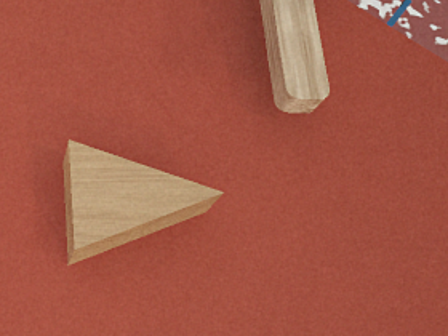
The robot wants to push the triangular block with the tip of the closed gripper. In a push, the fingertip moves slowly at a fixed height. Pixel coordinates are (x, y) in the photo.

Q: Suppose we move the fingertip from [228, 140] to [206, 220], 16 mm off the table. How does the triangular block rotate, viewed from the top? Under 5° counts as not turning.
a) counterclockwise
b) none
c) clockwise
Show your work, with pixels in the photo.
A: In the photo, it goes mostly down.
The center of mass is at [117, 202].
The push's line passes right of the center of mass.
Pushing down, right of the center of mass, turns it clockwise.
Answer: c
